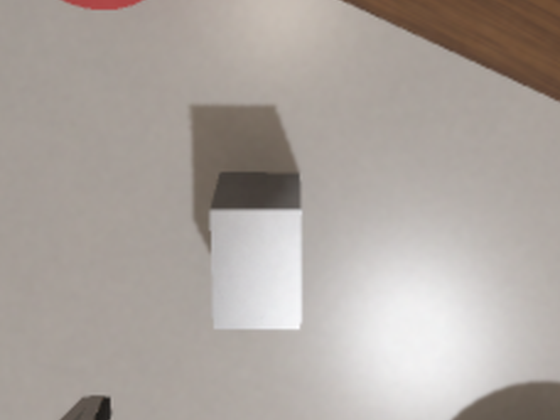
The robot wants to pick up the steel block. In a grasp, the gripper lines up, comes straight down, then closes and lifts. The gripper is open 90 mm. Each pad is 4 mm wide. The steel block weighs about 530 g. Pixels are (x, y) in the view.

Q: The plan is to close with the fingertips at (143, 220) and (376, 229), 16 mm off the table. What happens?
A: It's held firmly, and lifts cleanly.
